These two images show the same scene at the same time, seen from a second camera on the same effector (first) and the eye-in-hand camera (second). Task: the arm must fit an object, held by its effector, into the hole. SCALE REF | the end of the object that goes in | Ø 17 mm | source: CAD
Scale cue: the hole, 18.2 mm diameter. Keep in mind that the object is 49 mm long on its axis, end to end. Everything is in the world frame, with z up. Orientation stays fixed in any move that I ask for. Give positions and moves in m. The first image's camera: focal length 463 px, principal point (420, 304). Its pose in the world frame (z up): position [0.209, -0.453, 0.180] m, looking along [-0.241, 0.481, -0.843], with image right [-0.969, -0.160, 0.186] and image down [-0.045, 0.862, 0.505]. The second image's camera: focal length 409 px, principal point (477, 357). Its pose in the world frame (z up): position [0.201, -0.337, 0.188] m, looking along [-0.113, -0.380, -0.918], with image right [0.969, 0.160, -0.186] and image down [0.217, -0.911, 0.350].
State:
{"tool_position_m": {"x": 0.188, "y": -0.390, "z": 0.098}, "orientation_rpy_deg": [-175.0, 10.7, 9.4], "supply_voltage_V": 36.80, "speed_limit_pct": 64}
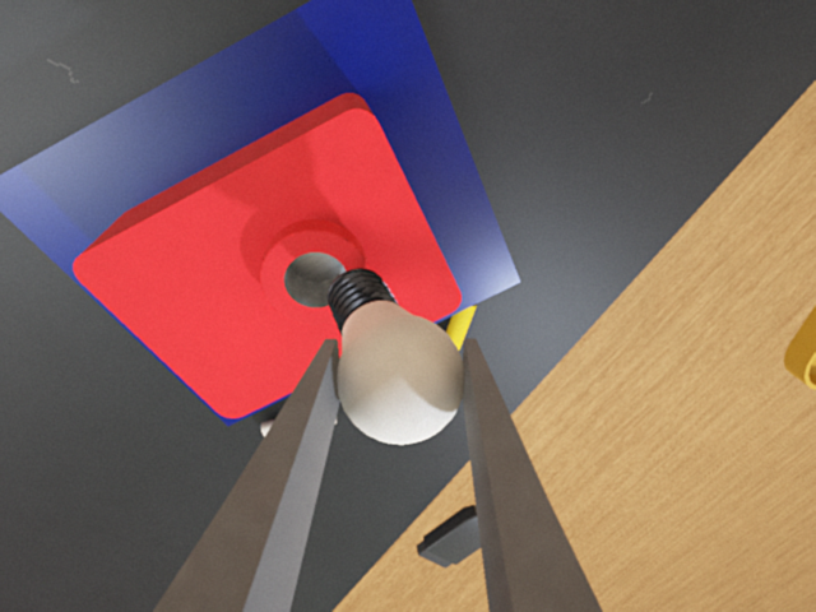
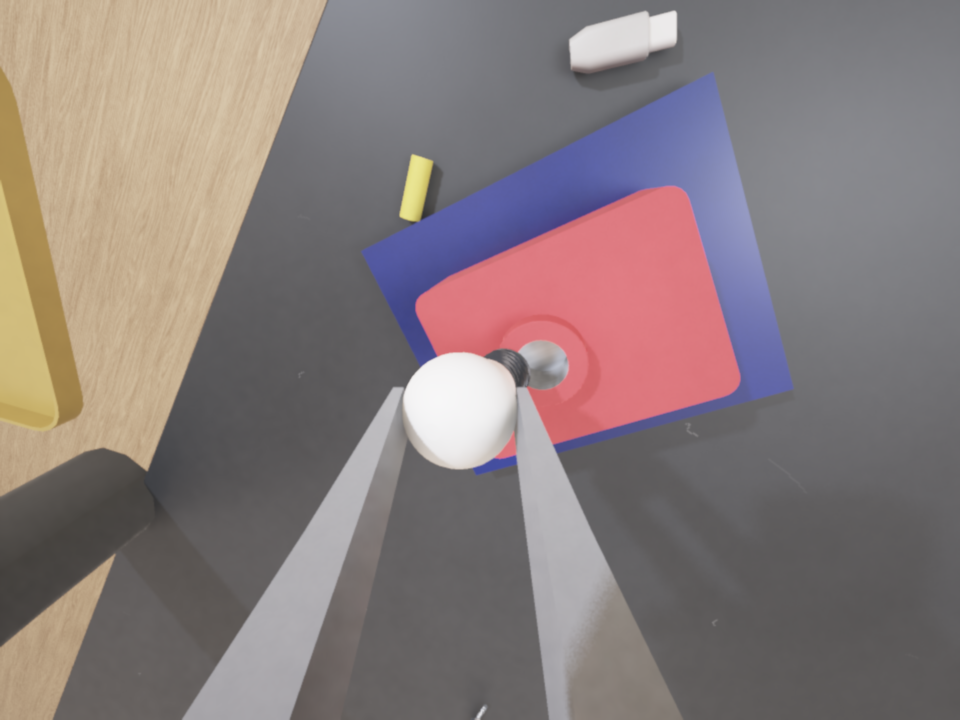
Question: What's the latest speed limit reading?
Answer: 64%
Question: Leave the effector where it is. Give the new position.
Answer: {"x": 0.188, "y": -0.390, "z": 0.098}
